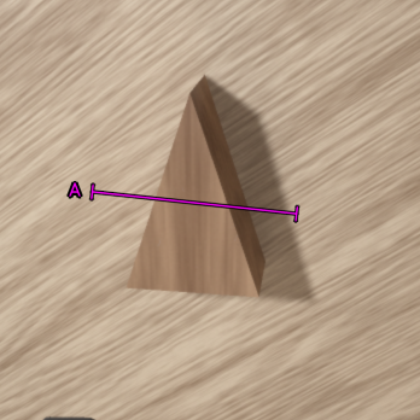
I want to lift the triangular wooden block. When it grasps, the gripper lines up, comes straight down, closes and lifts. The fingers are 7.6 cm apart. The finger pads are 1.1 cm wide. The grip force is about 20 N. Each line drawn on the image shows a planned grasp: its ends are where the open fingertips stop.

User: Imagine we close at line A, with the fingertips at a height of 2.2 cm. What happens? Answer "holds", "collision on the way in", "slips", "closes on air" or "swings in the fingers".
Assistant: holds
